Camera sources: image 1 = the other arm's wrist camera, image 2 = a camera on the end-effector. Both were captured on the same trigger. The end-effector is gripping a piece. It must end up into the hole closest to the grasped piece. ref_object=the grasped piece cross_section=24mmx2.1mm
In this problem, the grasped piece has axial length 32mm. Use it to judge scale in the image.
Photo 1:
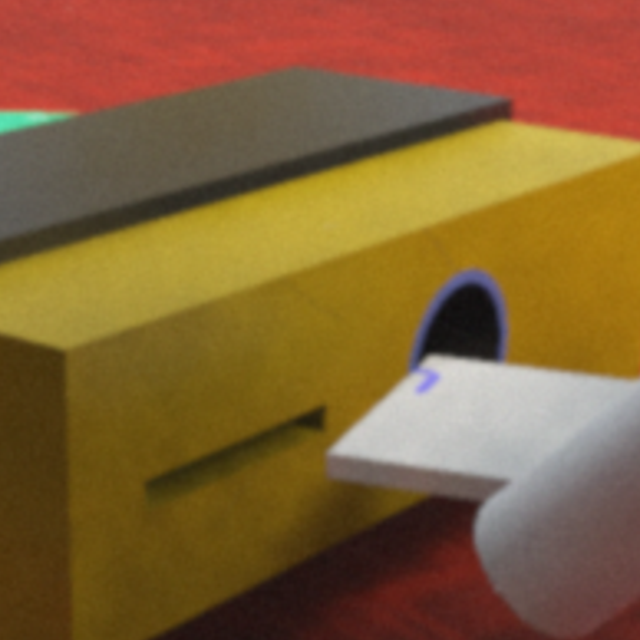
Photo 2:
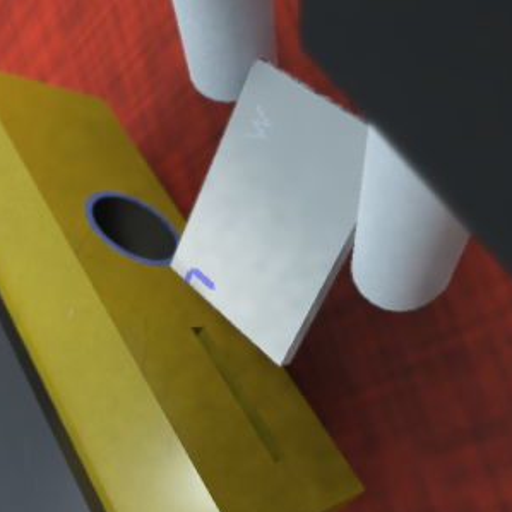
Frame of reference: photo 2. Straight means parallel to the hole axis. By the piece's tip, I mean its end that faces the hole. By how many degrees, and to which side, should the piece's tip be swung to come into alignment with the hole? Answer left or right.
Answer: 12 degrees, left
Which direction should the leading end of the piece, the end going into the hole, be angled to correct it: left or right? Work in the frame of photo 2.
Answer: left
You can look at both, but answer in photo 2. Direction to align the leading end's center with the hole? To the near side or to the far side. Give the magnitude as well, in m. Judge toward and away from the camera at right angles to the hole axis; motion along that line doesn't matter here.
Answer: near side, 0.0001 m
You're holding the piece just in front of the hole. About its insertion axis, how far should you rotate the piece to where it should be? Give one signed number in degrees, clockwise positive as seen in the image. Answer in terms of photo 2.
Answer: +3°
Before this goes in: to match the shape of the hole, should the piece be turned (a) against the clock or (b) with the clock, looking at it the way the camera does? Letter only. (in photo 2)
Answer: b
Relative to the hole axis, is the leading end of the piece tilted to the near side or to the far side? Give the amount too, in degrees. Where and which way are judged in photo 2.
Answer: near side, 6°
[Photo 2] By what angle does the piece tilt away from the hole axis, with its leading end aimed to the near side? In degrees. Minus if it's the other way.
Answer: 6
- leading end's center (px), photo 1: x=379, y=413
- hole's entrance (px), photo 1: x=239, y=456
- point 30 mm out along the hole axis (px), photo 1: x=548, y=543
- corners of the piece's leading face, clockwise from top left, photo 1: x=324, y=452, x=428, y=355, x=428, y=377, x=325, y=477
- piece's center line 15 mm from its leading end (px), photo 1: x=552, y=436
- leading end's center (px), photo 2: x=226, y=313
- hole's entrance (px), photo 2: x=237, y=390
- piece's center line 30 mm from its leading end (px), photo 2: x=319, y=113
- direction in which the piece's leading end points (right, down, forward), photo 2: [-0.43, 0.81, 0.39]
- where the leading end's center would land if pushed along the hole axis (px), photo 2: x=194, y=353
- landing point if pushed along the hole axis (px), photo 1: x=293, y=390
